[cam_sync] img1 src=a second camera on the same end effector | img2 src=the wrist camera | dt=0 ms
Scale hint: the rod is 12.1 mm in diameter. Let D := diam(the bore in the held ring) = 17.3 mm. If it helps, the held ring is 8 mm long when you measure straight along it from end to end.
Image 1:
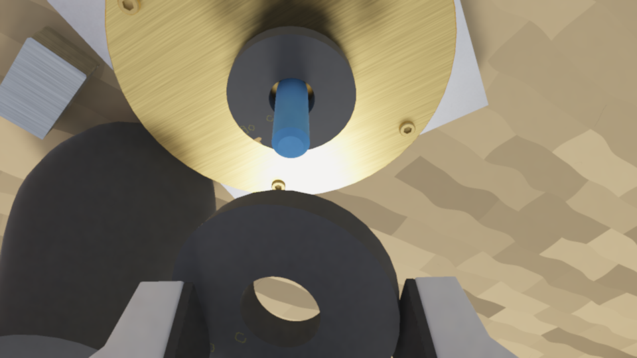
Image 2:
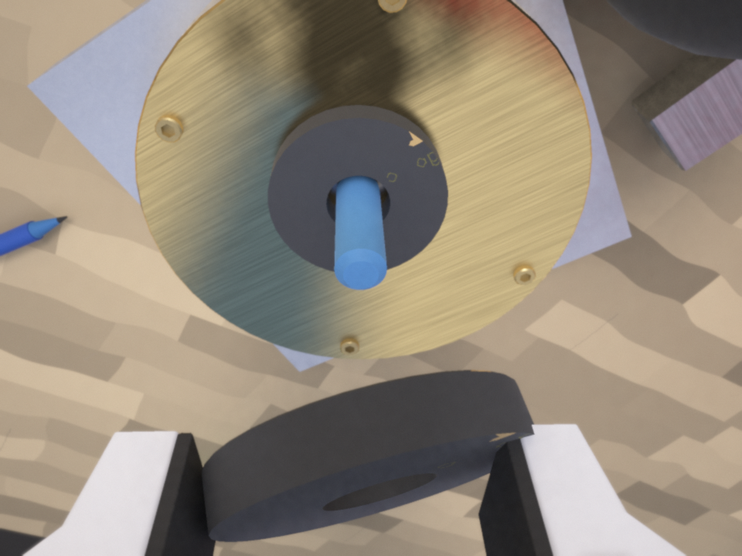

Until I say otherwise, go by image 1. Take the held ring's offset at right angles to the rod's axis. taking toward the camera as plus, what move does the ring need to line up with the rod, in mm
+6.0 mm
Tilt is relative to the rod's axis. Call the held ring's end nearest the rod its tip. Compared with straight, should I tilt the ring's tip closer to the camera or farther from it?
Closer to the camera.
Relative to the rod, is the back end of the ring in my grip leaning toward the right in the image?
No
